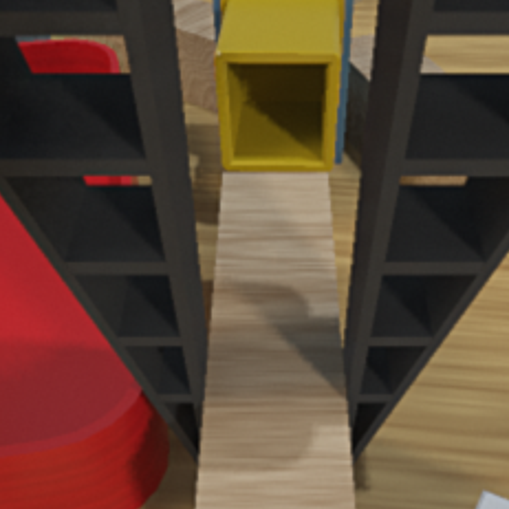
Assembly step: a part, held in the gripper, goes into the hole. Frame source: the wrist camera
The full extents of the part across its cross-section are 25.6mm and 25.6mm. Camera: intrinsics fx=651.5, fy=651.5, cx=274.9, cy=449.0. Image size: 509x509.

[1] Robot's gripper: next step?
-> Swing the part's rear end 3° to the left and 2° nearer to the camera, pivoting on its tip. Move the part 1.7 mm to the left and 13.1 mm nearer to the camera. Then slide it straight in.
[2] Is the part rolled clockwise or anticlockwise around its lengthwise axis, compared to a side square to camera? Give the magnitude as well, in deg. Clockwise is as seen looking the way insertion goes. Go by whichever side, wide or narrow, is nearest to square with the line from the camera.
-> 0°
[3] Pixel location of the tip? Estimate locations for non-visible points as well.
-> (275, 217)
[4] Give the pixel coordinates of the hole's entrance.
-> (277, 116)
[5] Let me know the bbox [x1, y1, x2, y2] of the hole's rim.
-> [226, 64, 327, 163]
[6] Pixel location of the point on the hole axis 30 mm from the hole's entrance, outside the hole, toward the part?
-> (272, 176)
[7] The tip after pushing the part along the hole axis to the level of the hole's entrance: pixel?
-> (279, 163)
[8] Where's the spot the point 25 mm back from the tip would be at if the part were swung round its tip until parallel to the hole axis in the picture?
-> (270, 277)
